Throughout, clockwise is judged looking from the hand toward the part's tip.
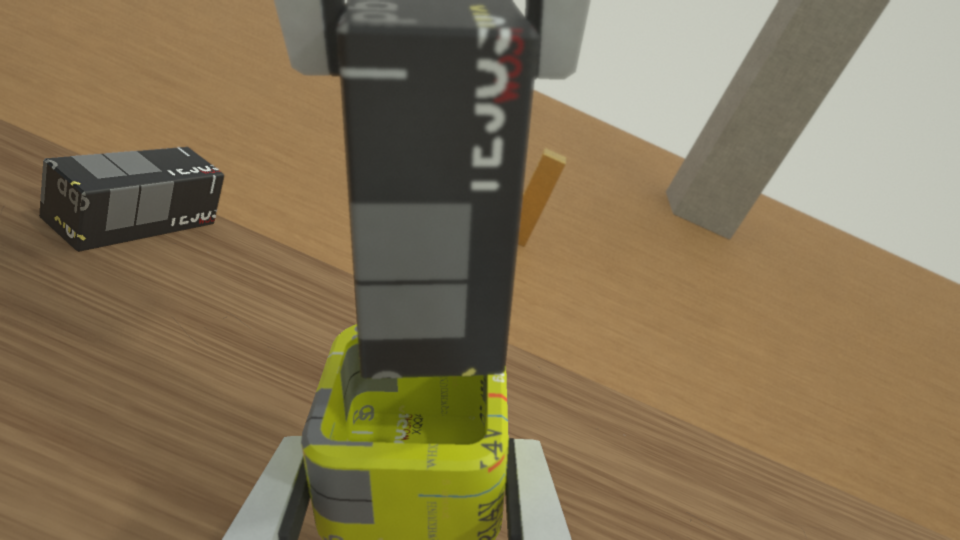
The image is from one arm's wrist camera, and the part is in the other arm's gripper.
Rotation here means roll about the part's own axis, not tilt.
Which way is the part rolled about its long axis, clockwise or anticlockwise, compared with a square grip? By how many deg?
7° anticlockwise
